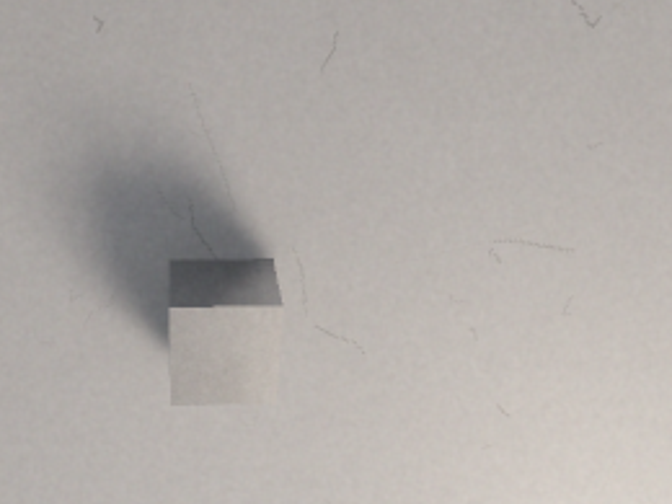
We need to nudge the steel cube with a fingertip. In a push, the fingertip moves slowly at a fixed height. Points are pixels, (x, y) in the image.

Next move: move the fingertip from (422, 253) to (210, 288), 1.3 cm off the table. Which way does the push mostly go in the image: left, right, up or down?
left

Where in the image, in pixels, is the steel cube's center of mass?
(222, 331)

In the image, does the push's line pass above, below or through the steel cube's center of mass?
Above it

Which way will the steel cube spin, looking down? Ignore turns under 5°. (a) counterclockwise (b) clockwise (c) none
a
